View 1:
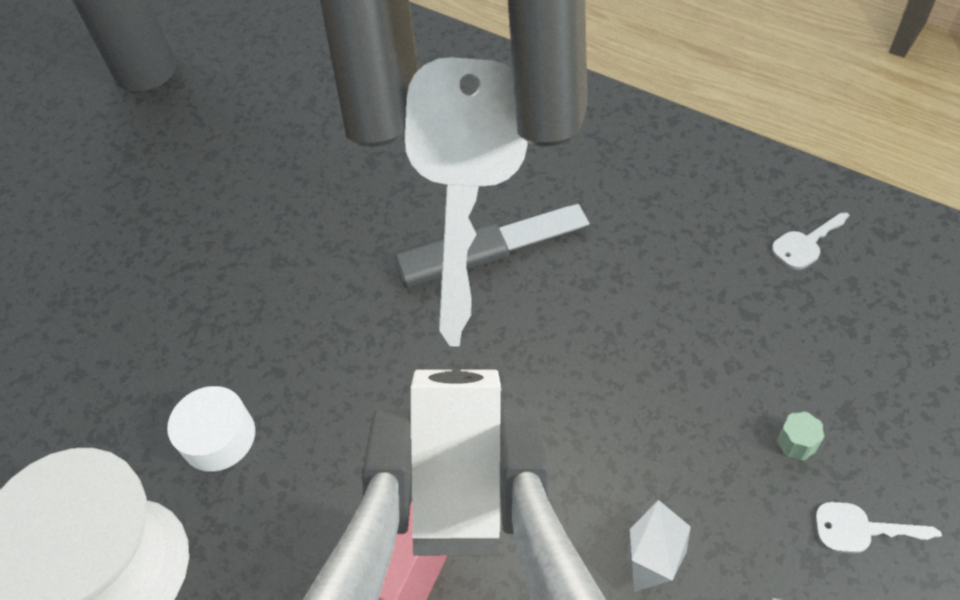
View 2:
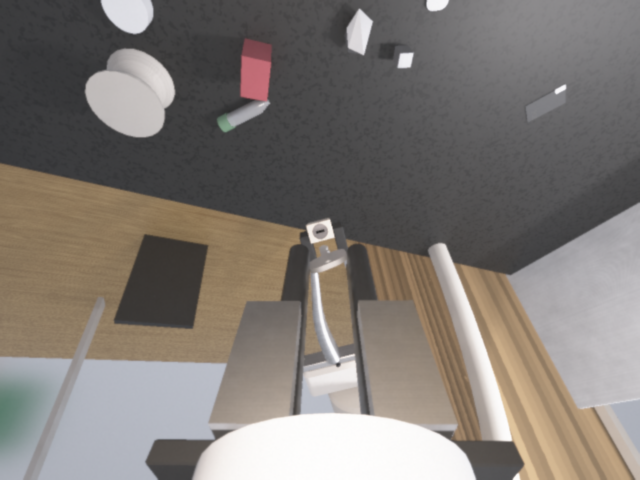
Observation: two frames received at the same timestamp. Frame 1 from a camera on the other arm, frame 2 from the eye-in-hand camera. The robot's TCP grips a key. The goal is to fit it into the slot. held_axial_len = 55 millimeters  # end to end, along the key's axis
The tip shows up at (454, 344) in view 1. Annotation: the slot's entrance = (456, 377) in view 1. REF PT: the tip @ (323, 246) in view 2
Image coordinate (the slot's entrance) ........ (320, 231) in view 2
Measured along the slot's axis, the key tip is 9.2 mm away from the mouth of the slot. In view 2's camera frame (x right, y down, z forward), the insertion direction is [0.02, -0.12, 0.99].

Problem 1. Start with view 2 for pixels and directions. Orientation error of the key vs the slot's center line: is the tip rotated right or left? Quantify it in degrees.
Left, 4 deg
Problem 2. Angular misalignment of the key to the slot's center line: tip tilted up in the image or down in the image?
Up
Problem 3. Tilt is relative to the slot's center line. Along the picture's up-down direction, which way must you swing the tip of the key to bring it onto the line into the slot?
Downward
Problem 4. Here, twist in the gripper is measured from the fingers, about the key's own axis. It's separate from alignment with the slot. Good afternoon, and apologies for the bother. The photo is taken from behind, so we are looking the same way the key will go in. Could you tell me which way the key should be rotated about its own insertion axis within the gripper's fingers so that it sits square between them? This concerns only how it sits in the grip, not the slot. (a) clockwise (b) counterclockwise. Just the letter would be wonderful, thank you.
a
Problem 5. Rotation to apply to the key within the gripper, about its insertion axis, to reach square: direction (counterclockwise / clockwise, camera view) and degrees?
clockwise, 21°
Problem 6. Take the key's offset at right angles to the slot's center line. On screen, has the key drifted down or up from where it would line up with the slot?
Down
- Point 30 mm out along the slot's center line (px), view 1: (455, 236)
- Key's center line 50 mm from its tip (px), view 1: (468, 85)
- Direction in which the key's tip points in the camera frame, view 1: [-0.06, 0.97, 0.21]
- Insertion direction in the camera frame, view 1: [0.00, 0.99, 0.15]
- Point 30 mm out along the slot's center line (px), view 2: (319, 235)
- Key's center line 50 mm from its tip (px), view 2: (328, 263)
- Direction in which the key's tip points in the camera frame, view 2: [-0.05, -0.17, 0.98]
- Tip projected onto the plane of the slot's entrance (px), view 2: (323, 244)
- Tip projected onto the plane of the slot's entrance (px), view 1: (454, 389)
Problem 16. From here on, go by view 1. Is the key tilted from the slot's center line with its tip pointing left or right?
Left
